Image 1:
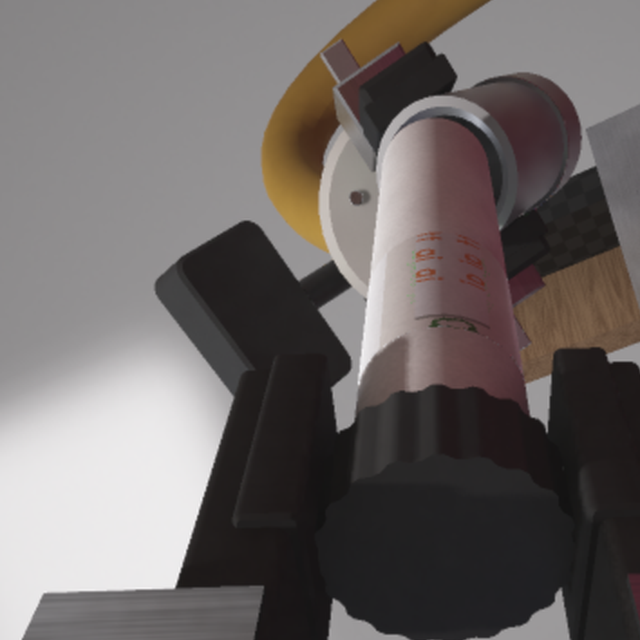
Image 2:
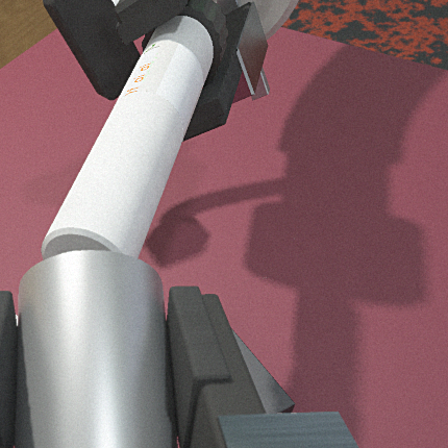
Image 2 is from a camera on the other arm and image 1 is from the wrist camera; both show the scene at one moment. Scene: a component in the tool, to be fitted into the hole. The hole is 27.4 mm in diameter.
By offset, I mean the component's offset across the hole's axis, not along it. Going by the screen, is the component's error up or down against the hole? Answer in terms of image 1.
The error is up on the screen.

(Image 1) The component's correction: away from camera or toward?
Away from the camera.

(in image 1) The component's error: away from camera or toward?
Toward the camera.

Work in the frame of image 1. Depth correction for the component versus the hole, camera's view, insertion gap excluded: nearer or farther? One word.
farther

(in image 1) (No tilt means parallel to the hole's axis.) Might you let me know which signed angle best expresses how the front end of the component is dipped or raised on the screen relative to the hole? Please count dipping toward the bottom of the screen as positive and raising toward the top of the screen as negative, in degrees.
-18°

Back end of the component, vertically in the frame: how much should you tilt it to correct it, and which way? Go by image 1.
18°, up

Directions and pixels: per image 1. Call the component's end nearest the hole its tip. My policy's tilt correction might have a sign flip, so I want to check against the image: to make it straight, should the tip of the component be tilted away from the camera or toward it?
The tip should be tilted toward the camera.

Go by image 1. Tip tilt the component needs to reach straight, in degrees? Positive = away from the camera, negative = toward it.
-13°
